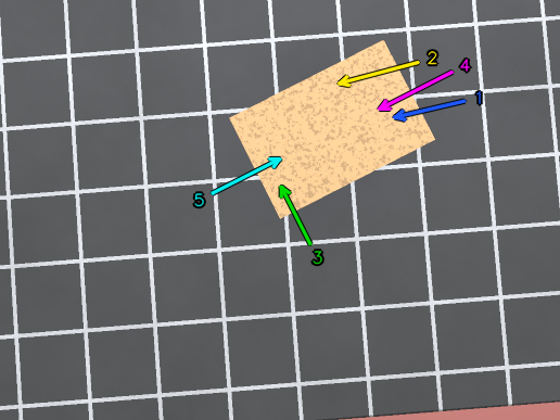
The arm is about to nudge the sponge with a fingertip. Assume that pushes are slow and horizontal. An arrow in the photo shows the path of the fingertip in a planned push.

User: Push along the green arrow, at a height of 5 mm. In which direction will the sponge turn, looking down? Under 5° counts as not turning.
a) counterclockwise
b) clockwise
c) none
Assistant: b
